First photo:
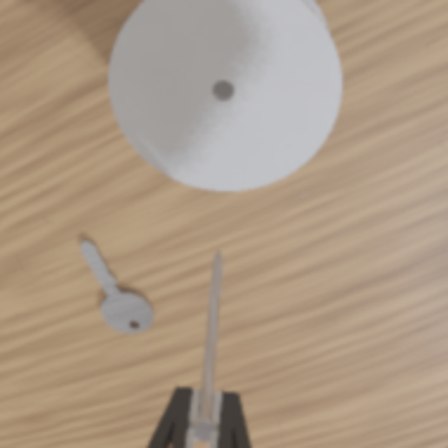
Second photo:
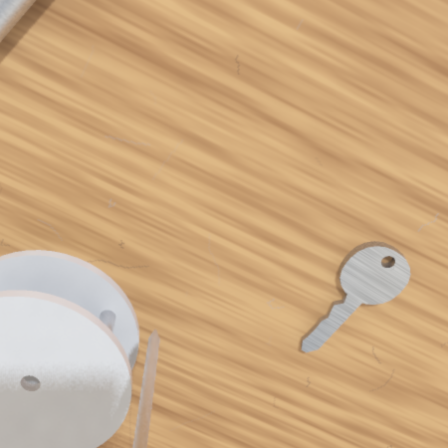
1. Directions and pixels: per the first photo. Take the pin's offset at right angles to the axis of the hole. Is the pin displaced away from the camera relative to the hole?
Yes

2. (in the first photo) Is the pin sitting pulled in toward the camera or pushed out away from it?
Pushed out away from the camera, 44.4 mm.

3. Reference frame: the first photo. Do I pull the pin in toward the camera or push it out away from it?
Pull it in toward the camera, 44.4 mm.
